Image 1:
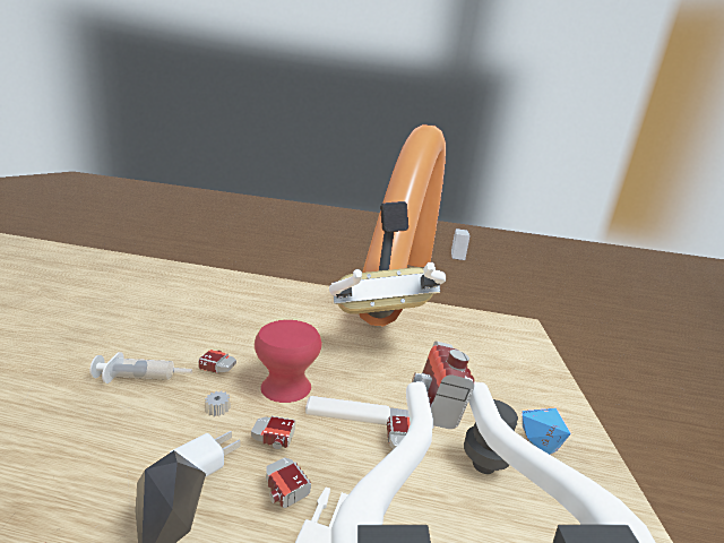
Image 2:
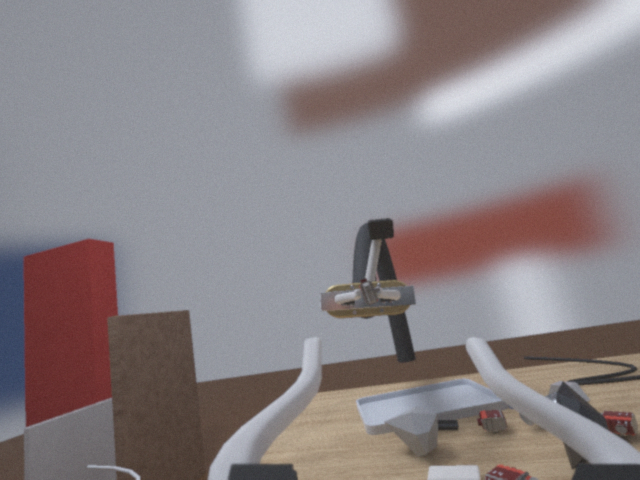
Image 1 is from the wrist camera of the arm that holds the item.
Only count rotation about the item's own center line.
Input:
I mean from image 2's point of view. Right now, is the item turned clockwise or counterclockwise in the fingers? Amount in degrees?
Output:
Counterclockwise, 15.4°
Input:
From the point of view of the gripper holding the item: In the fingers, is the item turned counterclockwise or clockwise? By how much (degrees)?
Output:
Clockwise, 15.4°
